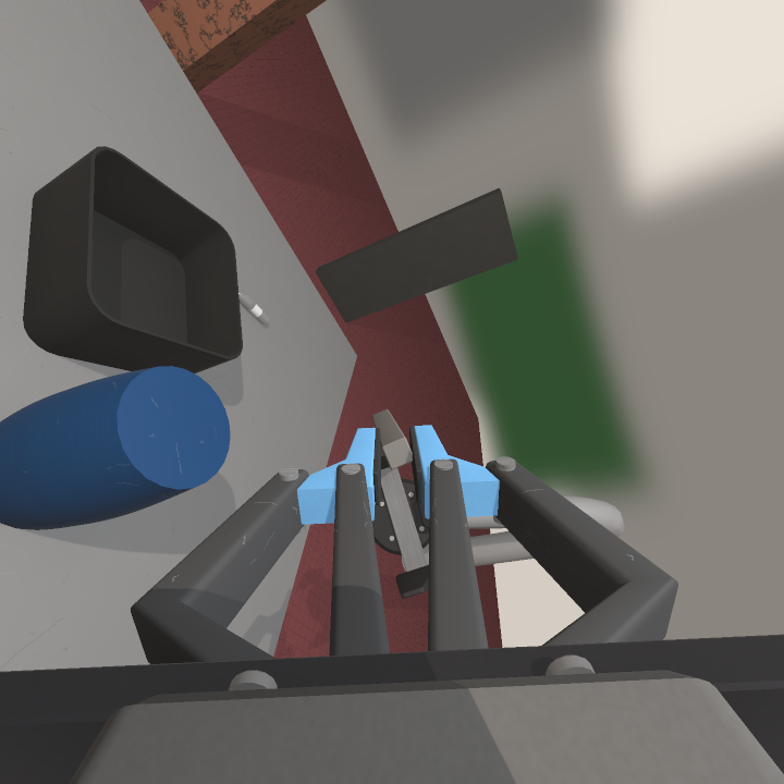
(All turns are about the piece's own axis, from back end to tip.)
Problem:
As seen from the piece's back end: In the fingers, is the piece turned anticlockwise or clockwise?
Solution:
Anticlockwise
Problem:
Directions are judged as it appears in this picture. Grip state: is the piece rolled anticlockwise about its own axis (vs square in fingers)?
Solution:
Yes
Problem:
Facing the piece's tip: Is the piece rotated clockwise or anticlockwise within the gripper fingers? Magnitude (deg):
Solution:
20 degrees clockwise
